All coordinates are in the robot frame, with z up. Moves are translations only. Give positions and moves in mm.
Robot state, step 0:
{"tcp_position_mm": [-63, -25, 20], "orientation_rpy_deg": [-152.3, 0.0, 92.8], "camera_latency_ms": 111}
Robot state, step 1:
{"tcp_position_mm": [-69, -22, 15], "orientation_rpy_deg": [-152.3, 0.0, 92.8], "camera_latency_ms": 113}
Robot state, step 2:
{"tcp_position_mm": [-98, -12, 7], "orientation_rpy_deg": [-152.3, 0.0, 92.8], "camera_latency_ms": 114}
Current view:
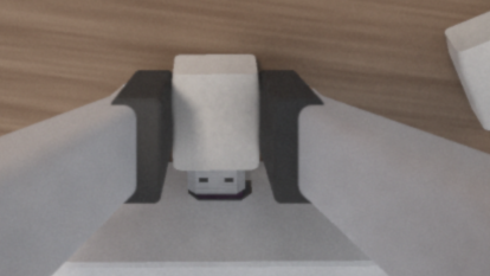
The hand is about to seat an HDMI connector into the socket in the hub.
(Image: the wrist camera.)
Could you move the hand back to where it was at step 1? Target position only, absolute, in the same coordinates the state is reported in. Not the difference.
[-69, -22, 15]

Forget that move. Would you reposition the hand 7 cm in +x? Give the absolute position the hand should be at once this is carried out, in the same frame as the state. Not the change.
[-28, -12, 7]

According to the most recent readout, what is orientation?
[-152.3, 0.0, 92.8]
